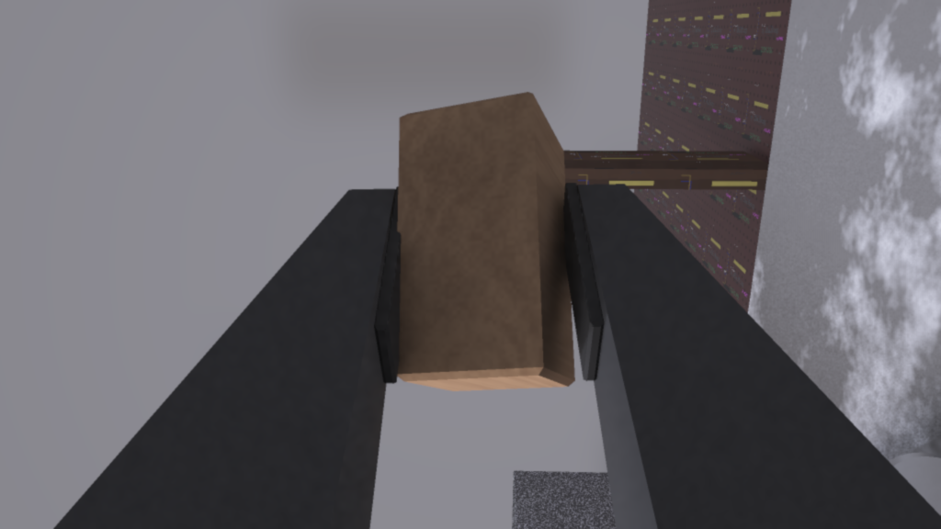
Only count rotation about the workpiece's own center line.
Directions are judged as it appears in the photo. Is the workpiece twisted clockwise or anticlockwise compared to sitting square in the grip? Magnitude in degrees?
Anticlockwise, 18°
